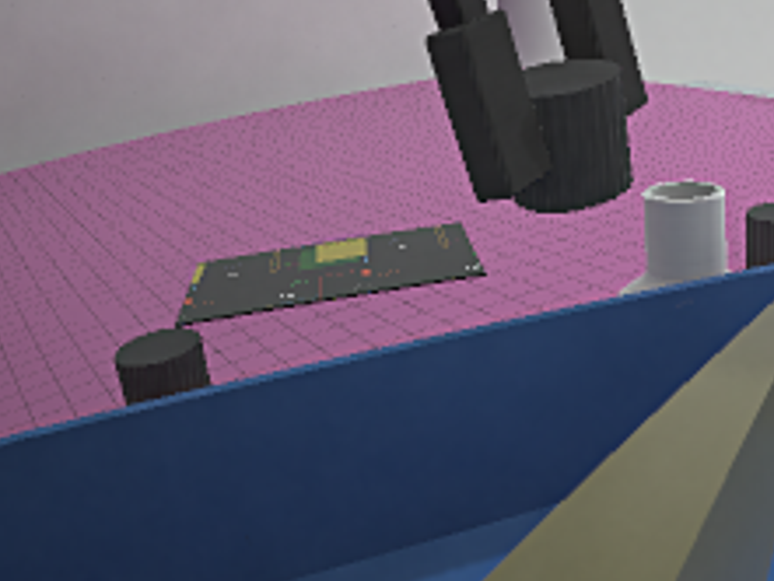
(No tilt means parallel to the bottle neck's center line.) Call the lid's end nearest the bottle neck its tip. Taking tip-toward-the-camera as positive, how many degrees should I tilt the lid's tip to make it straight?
8.1 degrees
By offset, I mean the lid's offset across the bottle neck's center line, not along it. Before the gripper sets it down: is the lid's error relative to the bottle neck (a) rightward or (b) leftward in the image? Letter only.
b
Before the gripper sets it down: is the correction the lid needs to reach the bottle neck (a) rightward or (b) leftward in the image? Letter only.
a
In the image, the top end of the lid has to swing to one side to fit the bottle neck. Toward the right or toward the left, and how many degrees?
Toward the right, 4.6°
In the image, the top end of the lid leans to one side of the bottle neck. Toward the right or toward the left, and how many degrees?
Toward the left, 4.6°
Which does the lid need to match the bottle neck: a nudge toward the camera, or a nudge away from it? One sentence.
It needs a nudge away from the camera.
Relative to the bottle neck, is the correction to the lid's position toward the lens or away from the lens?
Away from the lens
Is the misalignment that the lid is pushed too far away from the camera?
No
